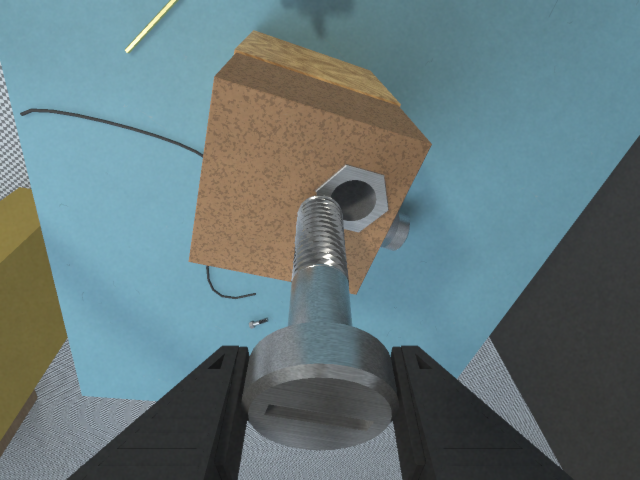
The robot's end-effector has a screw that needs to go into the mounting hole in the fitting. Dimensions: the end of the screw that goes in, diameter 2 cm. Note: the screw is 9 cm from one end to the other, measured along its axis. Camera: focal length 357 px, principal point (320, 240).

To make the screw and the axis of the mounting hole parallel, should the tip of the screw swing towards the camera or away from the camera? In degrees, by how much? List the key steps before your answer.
Tip at (319, 213)
50 mm back along its center line: (319, 296)
If it were straight, that would be at (328, 292)
The difference has a component of 1.8 px away from the camera
At about 2.24 px/mm, that's 1.8 / 2.24 = 0.8 mm
Its tail end leans asin(0.8 / 50) = 1° that way, so its tip points towards the camera
Answer: 1 degree away
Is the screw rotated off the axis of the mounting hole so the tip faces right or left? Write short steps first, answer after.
Tip at (319, 213)
50 mm back along its center line: (319, 296)
If it were straight, that would be at (328, 292)
The difference has a component of 9.2 px left
At about 3.05 px/mm, that's 9.2 / 3.05 = 3.0 mm
Its tail end leans asin(3.0 / 50) = 3° that way, so its tip points right
Answer: Right
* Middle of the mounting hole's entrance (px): (353, 201)
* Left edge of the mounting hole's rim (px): (330, 205)
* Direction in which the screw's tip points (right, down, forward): [0.00, -0.60, 0.80]
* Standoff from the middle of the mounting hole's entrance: 3.9 mm
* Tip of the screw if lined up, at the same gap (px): (354, 205)
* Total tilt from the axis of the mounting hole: 4 degrees
